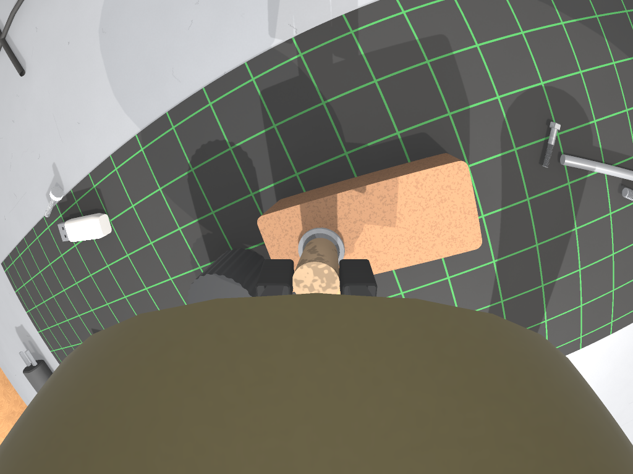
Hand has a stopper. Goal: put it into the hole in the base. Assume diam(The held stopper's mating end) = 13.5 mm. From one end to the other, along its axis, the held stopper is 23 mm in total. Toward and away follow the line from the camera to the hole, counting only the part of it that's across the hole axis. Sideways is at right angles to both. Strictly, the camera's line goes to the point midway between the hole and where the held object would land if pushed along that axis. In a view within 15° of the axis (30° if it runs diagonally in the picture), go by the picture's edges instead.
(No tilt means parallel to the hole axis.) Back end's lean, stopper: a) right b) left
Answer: a

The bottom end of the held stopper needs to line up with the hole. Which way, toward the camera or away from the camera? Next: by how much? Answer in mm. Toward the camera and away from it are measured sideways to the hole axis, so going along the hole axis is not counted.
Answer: Toward, 0.7 mm

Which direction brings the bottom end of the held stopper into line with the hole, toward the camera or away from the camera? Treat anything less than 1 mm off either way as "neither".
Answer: neither

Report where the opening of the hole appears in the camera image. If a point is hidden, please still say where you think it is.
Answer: [321, 251]

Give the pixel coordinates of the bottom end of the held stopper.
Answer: [320, 253]

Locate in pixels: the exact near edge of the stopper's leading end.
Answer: [326, 239]

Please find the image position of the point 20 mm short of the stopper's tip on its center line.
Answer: [316, 279]

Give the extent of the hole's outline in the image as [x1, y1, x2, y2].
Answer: [302, 233, 339, 268]

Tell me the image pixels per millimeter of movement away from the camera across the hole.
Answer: 2.5

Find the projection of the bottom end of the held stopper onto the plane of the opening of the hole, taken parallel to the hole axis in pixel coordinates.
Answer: [320, 252]

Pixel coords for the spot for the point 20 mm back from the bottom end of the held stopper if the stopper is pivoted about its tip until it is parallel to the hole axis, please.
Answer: [309, 278]
